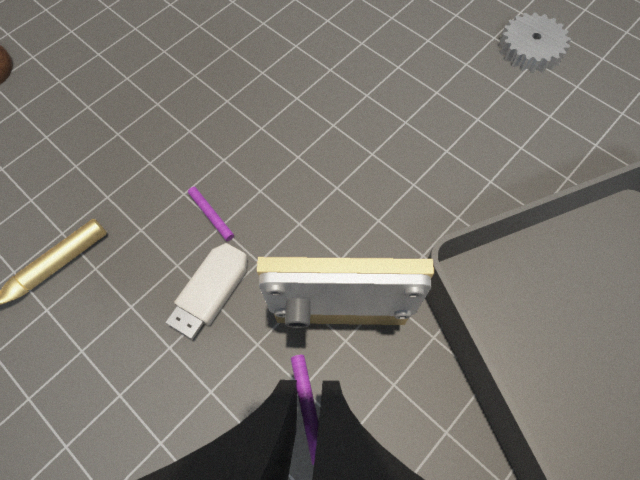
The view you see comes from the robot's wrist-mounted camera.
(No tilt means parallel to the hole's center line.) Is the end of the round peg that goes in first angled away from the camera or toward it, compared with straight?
away
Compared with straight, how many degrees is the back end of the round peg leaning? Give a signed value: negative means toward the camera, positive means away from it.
-7°
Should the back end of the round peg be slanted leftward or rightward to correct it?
It should be slanted leftward.
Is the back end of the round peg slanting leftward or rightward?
It slants rightward.
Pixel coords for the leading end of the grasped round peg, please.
(297, 357)
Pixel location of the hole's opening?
(297, 325)
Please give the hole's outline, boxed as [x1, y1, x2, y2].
[288, 323, 306, 327]
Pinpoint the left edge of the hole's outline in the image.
(288, 325)
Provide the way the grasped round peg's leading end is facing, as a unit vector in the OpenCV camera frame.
[-0.22, -0.84, 0.50]
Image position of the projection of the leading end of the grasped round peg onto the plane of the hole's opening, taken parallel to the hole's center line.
(298, 325)
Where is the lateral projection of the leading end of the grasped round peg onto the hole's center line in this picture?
(296, 357)
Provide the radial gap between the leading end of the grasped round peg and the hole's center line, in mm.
0.6 mm
